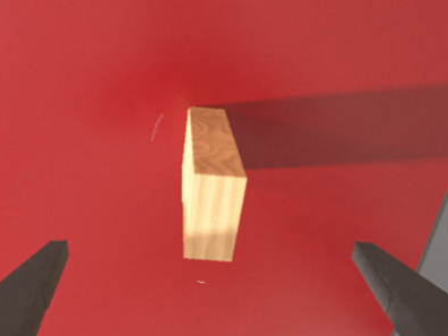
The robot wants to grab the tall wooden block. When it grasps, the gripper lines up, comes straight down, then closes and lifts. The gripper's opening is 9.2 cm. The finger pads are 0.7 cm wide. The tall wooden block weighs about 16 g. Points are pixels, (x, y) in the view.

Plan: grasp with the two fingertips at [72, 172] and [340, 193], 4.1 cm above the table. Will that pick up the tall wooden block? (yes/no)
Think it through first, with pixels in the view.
Way in: clear.
The fingers overlap it by 2.1 cm from their tips.
Width at the pads: 1.4 cm
Once gripped, the pads press on it head-on.
Weight: about 16 g
Center of mass: [207, 172], 0.1 cm horizontally from the middle of where it's gripped
The pads can hold that.
Answer: yes
